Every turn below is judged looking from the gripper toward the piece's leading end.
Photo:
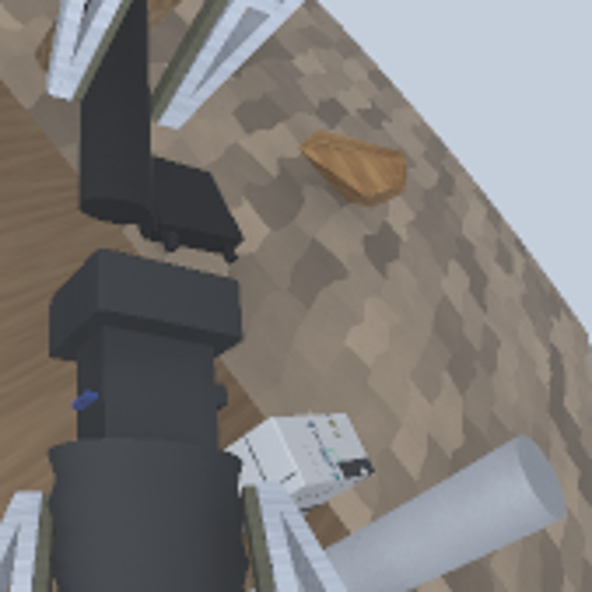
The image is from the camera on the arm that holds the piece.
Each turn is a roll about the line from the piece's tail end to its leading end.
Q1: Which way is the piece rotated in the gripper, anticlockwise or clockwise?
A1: clockwise
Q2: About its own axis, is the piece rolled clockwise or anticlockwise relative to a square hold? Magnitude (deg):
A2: 28.9° clockwise
